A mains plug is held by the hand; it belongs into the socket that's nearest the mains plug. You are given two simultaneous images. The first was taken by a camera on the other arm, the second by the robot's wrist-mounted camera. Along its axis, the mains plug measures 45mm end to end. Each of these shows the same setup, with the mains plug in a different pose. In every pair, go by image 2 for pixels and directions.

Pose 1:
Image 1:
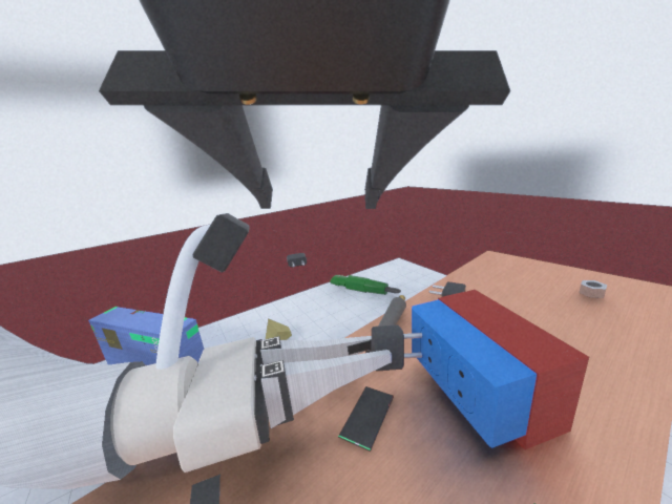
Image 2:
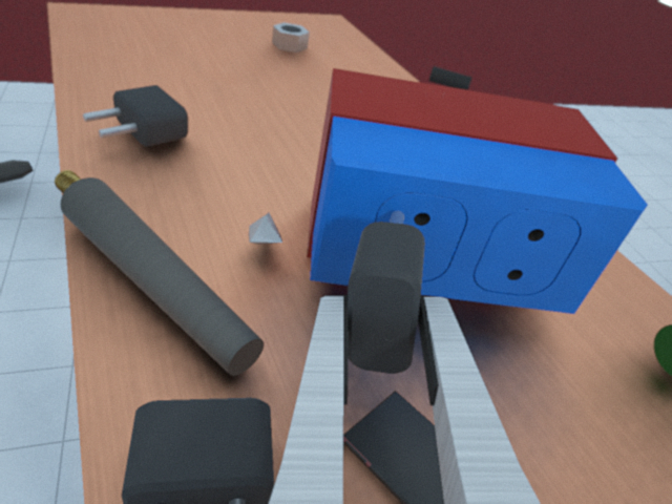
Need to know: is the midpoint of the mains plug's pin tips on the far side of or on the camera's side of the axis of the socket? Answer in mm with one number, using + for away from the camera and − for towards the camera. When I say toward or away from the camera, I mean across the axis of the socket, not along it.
-4.6
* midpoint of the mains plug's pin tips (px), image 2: (395, 239)
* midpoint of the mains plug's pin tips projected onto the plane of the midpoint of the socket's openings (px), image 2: (395, 233)
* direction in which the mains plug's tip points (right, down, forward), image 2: [0.18, -0.56, 0.81]

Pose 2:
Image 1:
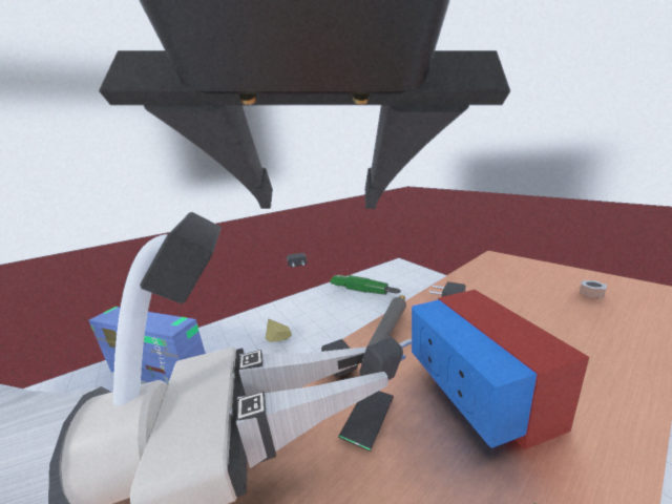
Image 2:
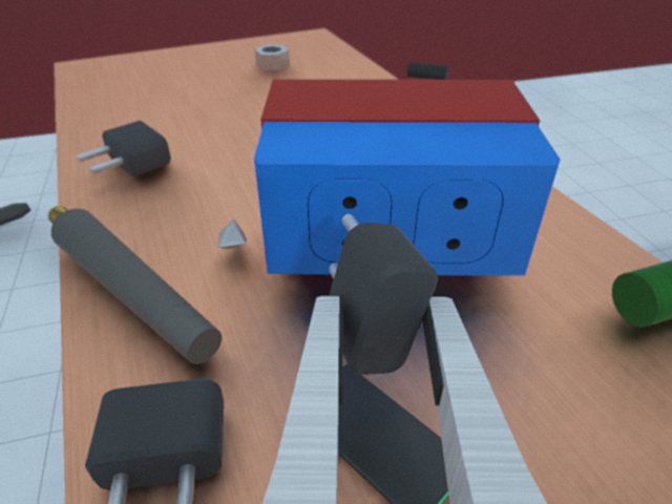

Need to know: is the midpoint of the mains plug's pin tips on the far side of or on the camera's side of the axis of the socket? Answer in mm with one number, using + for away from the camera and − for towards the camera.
-6.3
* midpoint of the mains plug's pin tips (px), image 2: (340, 243)
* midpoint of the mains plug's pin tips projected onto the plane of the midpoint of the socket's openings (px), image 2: (341, 210)
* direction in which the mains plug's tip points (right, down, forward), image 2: [-0.32, -0.52, 0.79]
